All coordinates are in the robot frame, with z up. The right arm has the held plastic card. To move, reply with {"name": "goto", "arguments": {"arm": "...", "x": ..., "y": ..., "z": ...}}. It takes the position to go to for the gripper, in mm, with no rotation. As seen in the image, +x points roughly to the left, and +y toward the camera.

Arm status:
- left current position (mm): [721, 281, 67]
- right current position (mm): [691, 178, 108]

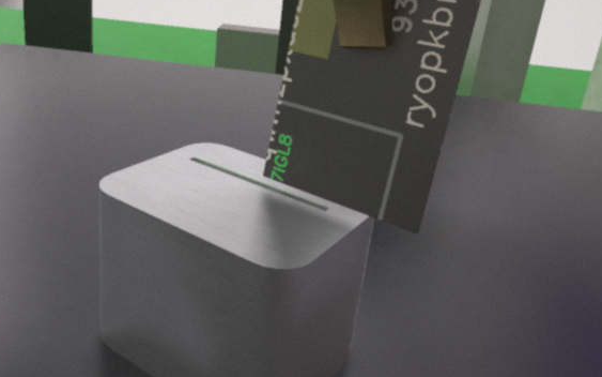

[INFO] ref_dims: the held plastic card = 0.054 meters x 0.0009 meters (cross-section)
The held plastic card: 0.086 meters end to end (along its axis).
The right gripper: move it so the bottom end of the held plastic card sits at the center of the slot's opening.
{"name": "goto", "arguments": {"arm": "right", "x": 716, "y": 162, "z": 105}}
